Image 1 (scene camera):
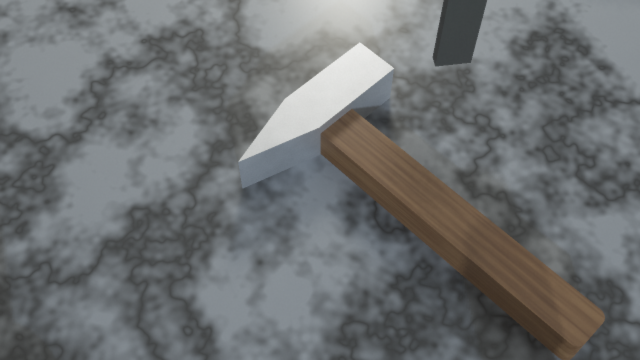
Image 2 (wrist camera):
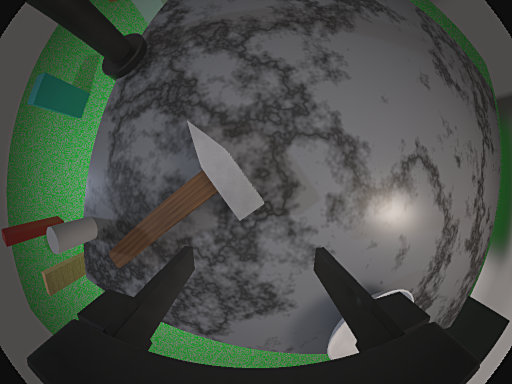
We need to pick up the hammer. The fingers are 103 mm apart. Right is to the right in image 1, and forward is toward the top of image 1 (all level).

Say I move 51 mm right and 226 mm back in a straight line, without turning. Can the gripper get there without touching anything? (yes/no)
no
